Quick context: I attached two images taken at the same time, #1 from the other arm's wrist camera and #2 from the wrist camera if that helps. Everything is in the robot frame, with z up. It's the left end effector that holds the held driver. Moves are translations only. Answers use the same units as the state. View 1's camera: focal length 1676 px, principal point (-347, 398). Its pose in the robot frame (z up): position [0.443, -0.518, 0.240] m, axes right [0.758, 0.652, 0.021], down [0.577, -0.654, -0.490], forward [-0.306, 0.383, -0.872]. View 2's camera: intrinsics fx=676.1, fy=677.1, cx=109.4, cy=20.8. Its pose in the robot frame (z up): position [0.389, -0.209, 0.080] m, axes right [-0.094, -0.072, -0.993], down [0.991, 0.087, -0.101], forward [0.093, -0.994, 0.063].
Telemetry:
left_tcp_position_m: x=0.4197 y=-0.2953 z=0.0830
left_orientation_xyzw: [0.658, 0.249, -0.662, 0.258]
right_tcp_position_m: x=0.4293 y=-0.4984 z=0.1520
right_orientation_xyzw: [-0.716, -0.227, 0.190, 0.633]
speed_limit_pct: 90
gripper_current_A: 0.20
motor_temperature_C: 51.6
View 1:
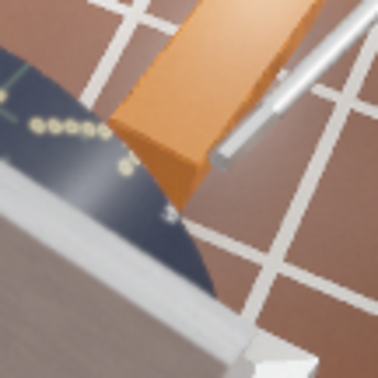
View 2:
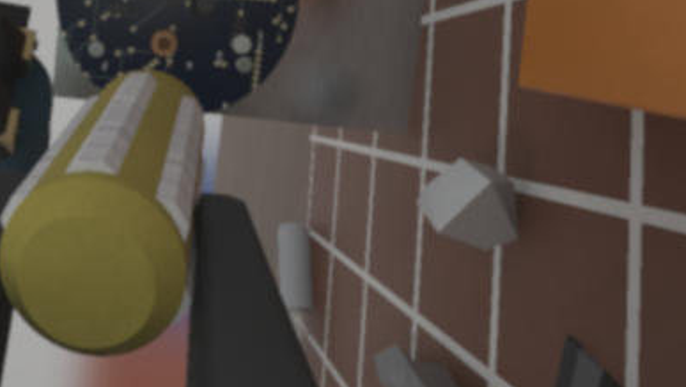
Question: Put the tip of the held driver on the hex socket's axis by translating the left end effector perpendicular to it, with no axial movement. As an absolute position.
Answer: x=0.4160 y=-0.2953 z=0.0843
